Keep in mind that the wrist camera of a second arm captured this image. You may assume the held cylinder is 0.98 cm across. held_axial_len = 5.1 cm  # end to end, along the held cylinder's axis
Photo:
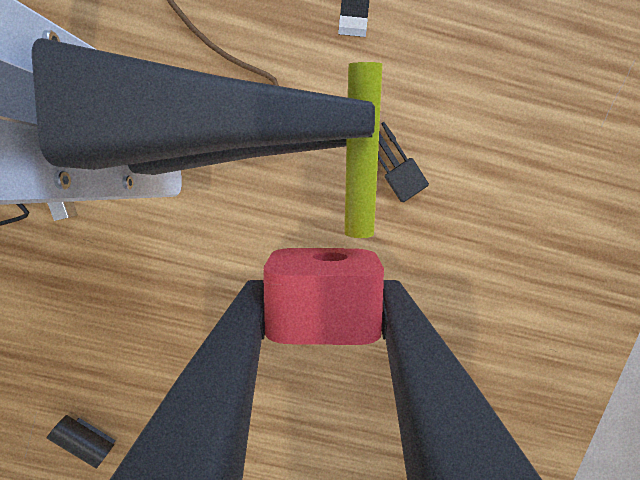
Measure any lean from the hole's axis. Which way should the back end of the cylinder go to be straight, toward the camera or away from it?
Away from the camera, by 7°.
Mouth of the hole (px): (330, 256)
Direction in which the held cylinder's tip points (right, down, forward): [0.00, 0.95, 0.32]
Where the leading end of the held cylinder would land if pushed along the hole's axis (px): (358, 257)
